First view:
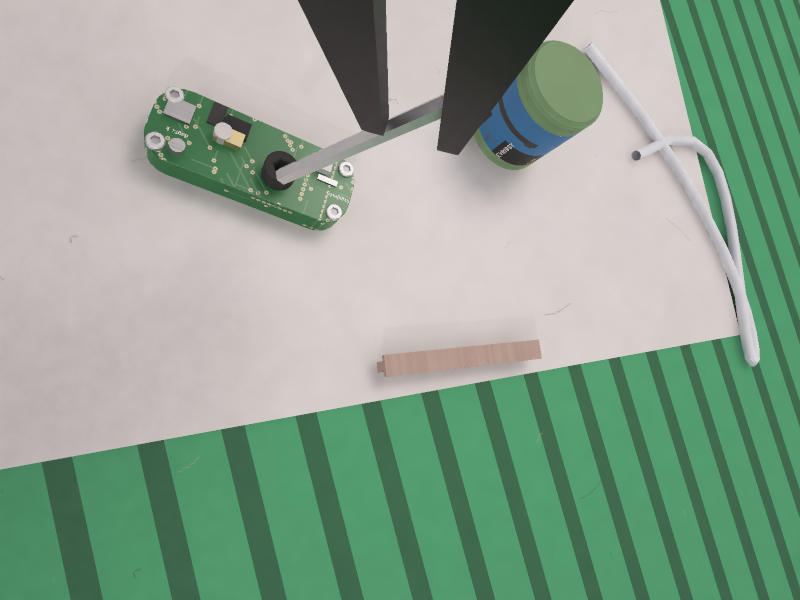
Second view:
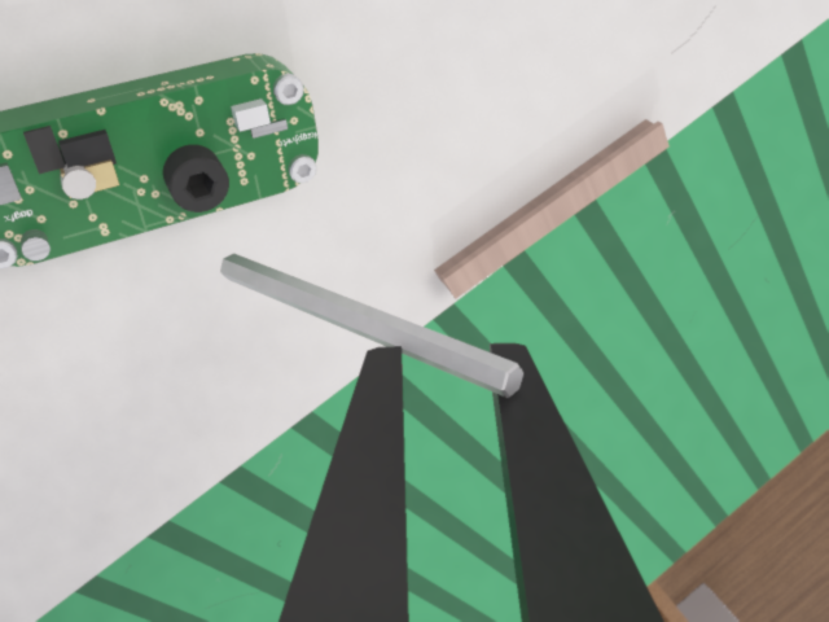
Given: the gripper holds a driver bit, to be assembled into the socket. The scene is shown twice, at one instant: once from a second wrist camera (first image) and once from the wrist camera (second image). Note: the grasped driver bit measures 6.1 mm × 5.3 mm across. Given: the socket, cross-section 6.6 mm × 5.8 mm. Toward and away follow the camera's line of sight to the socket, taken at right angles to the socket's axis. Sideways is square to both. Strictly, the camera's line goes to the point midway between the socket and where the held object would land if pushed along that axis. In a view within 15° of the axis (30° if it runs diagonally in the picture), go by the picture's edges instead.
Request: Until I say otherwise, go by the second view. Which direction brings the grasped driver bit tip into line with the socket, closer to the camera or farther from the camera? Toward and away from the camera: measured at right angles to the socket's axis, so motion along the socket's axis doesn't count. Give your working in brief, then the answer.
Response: The second view: tip at (229, 265), socket at (200, 186)
The first view: tip at (281, 176), socket at (282, 166)
Let g be the gap along the axis, d the offset away from the second view's camera, and s the offset to the right in the second view
s ≈ -2.8 mm
In the second view it looks 18.0 mm out along the axis: 0.46 g + 0.89 d + 0.01 s = 18.0
In the first view it looks -3.1 mm out along the axis: 0.46 g - 0.83 d + 0.31 s = -3.1
Solving: g = 16.4 mm, d = 11.8 mm
=> Closer

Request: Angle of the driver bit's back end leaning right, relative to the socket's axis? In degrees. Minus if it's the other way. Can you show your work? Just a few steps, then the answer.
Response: Tip at (229, 265)
50 mm back along its center line: (396, 333)
If it were straight, that would be at (303, 402)
The difference has a component of 115.7 px right
At about 5.55 px/mm, that's 115.7 / 5.55 = 20.8 mm
Its back end leans asin(20.8 / 50) = 25° that way, so its tip points left
=> 25
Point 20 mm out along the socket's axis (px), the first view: (293, 143)
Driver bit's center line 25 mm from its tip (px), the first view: (328, 156)
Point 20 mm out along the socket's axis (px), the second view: (223, 225)
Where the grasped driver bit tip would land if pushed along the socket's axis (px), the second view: (211, 231)
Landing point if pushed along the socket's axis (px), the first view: (272, 193)
